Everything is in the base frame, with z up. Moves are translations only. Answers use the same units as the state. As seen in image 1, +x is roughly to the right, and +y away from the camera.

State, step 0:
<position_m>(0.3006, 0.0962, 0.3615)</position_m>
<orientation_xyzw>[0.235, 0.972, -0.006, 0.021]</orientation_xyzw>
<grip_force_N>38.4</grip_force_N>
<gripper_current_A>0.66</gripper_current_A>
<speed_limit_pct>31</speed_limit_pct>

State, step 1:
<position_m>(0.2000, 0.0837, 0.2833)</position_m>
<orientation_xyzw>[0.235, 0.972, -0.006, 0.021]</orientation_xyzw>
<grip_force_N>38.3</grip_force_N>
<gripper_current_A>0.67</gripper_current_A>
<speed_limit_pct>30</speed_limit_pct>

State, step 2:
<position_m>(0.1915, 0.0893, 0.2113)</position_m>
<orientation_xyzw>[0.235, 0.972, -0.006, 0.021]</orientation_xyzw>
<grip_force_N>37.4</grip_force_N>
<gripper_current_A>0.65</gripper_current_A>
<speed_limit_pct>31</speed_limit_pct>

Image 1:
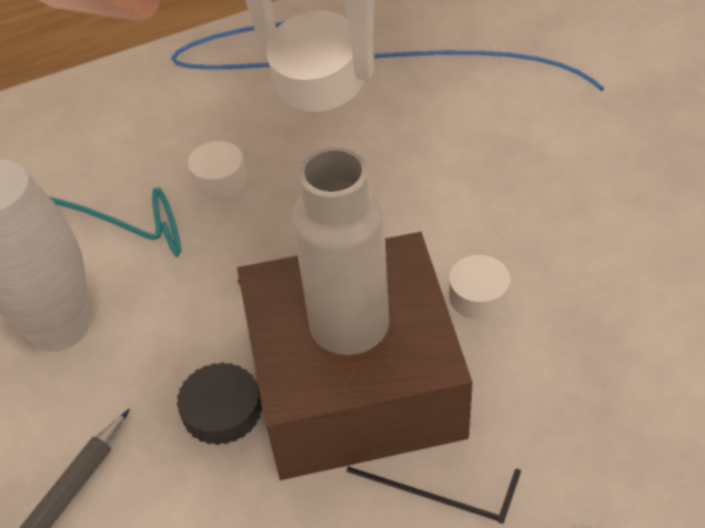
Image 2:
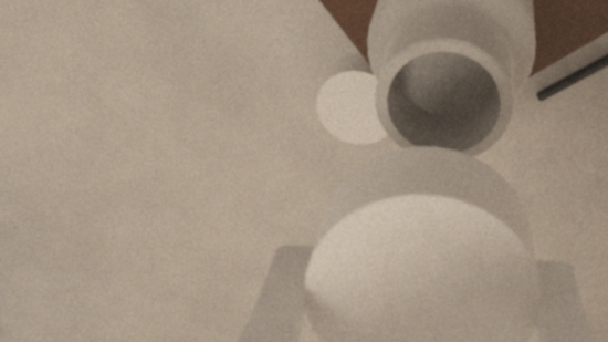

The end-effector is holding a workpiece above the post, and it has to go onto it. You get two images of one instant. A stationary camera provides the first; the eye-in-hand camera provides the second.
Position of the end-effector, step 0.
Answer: (0.3006, 0.0962, 0.3615)

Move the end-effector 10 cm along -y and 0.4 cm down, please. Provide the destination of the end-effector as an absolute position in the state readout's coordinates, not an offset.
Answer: (0.1915, -0.0107, 0.2073)
